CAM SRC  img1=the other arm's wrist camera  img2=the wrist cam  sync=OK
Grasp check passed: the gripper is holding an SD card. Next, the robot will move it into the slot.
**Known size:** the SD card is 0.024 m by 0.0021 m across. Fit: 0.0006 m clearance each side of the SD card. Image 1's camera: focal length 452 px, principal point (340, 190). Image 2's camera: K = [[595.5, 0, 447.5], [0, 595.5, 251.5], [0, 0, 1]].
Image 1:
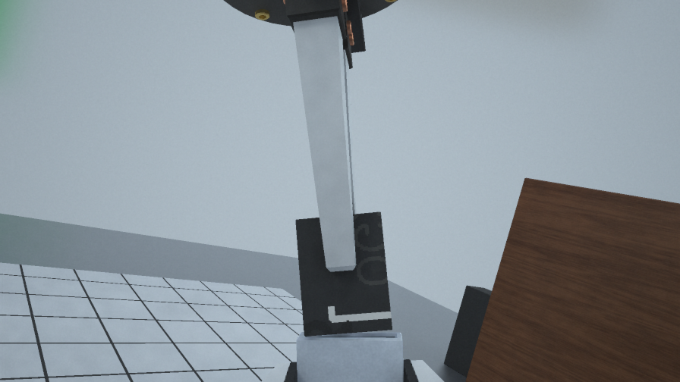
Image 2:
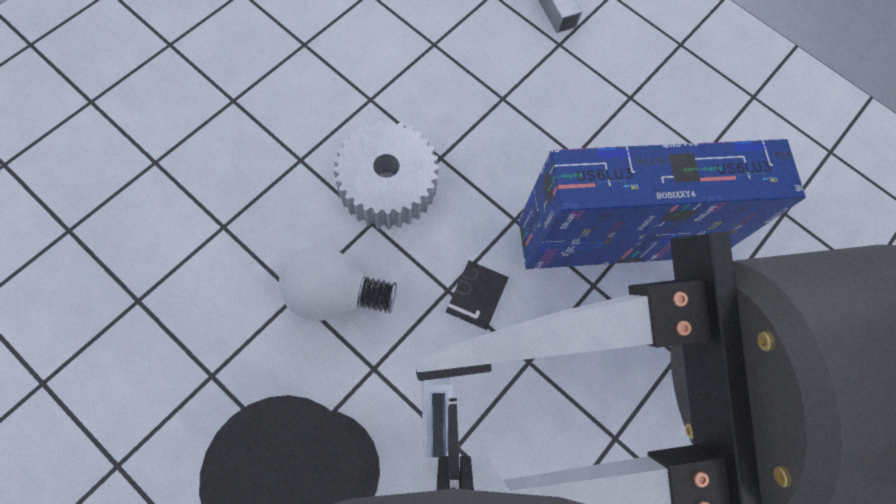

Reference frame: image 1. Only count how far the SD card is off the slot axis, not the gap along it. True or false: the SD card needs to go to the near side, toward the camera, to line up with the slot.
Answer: False
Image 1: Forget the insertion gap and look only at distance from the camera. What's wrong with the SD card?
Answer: Too close to the camera.
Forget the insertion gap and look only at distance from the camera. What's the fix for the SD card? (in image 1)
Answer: Move it away from the camera.
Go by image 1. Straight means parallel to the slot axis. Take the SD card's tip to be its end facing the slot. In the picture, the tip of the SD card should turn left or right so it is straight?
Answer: left
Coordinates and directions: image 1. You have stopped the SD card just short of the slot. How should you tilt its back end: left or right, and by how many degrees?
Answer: Right, 4°
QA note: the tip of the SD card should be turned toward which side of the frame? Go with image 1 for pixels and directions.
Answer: Left
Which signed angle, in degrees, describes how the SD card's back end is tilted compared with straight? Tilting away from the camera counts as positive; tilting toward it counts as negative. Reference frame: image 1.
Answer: +5°
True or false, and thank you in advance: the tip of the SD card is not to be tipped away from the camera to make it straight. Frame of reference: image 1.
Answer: False
